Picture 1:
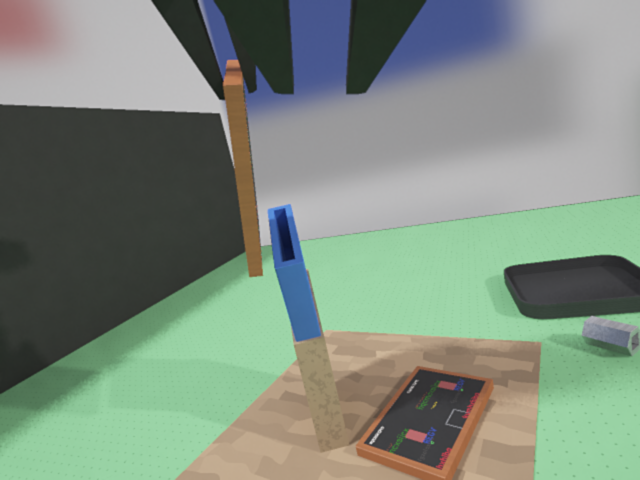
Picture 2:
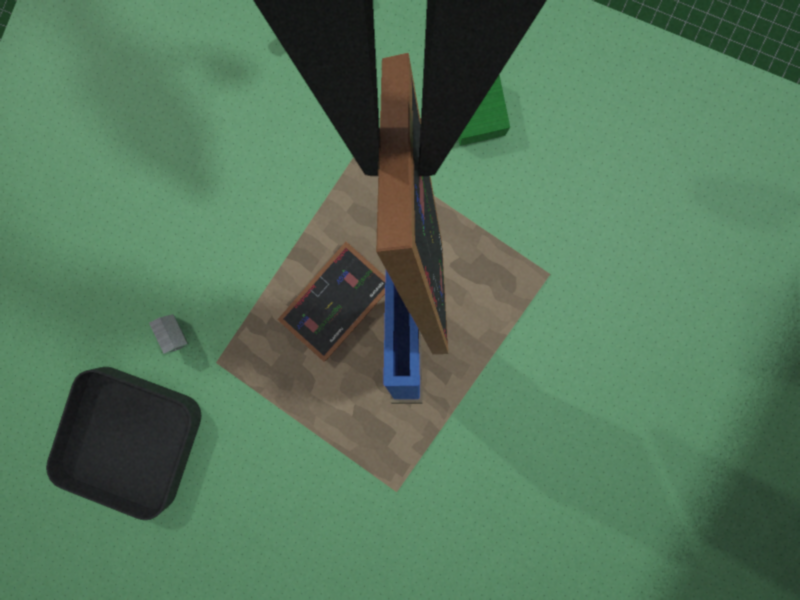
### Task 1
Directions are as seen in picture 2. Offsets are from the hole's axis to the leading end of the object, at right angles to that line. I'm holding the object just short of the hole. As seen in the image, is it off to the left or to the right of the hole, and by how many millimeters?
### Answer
To the right, 21.4 mm
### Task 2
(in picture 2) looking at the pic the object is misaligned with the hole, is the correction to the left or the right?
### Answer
to the left
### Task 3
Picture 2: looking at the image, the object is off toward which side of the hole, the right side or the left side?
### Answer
the right side
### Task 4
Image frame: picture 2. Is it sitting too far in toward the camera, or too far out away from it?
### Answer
Too far out away from it
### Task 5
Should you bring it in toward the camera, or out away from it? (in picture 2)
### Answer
In toward the camera
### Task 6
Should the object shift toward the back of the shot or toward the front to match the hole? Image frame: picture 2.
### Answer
Toward the front
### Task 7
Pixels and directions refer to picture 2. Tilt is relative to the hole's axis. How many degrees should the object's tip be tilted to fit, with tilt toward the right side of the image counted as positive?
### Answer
-9°
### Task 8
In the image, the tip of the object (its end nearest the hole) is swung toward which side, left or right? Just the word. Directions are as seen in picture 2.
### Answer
right
